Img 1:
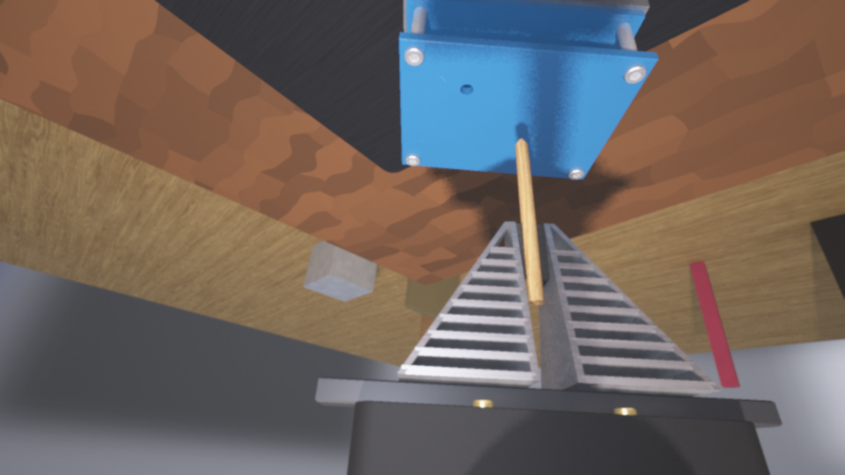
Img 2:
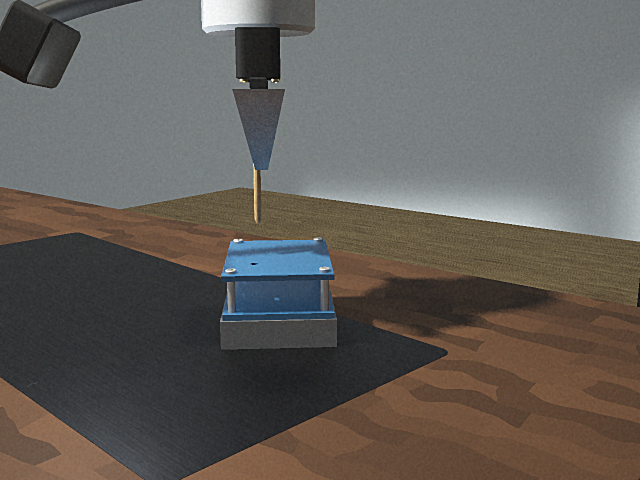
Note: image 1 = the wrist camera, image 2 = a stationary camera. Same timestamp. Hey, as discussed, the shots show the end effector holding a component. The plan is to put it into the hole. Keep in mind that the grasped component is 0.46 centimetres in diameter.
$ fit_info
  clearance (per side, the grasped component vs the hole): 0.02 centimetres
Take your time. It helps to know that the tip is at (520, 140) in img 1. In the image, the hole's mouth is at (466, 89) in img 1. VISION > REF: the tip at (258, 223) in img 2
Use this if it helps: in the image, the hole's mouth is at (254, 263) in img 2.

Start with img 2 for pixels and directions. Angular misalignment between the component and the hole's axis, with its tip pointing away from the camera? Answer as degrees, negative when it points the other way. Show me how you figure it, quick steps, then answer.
If it were straight, the component would be seen about 78° from end-on
It's seen about 80° from end-on
Its tail end leans 80 - 78 = 2° further from the camera, so its tip points nearer to the camera
Answer: -2

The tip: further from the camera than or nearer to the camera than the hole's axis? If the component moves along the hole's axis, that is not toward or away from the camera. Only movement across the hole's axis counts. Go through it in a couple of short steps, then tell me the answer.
Img 2: tip at (258, 223), hole at (254, 263)
Img 1: tip at (520, 140), hole at (466, 89)
Let g be the gap along the axis, d the offset away from img 2's camera, and s the offset to the right in img 2
s ≈ 3.0 mm
In img 2 it looks 26.1 mm out along the axis: 0.97 g + 0.26 d = 26.1
In img 1 it looks 20.3 mm across the axis (right is positive): 1.0 d - 0.05 s = 20.3
Solving: g = 21.4 mm, d = 20.4 mm
Answer: further
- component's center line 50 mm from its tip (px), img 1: (532, 266)
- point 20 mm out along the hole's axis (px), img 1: (465, 128)
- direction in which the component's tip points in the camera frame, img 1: [0.05, -0.88, 0.48]
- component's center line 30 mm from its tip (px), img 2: (257, 177)
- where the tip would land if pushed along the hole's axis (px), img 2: (258, 255)
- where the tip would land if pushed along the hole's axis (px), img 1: (519, 98)
